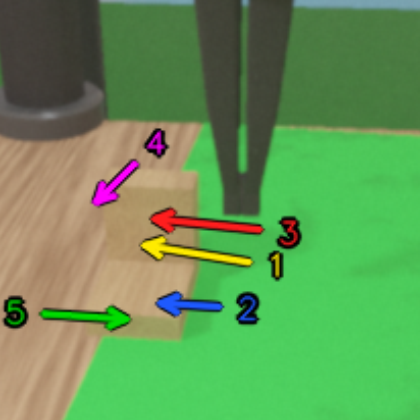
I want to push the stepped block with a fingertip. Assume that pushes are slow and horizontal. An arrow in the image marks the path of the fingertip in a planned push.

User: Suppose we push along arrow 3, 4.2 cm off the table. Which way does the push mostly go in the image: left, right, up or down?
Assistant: left

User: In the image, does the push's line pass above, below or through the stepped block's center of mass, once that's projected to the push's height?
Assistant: Through it

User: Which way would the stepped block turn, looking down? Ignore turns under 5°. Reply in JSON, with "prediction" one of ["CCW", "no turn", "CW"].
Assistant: {"prediction": "no turn"}
